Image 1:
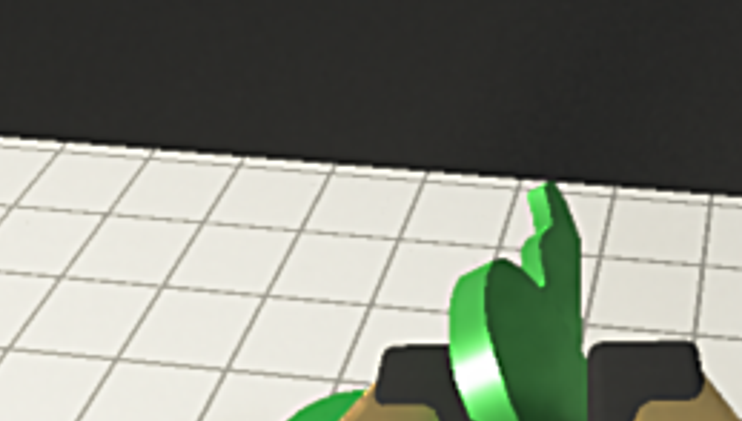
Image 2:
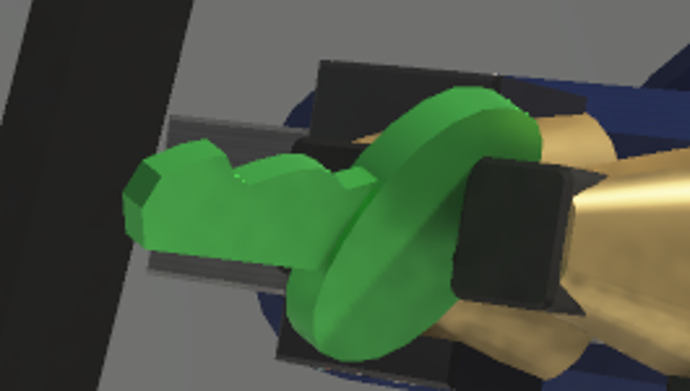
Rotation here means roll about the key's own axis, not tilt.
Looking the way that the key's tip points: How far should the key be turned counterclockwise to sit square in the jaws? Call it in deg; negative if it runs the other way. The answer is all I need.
-28
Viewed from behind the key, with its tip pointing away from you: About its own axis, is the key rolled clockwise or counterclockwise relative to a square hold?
counterclockwise
